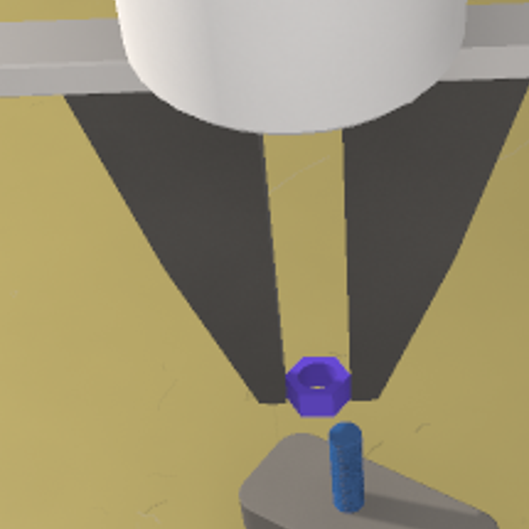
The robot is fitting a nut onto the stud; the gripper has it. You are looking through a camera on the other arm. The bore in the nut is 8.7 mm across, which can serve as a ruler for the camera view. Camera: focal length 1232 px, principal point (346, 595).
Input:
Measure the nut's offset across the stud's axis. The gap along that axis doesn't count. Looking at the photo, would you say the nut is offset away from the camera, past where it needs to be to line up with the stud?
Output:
Yes
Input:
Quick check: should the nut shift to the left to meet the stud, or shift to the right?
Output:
It should shift to the right.
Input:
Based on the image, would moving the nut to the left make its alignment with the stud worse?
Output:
Yes
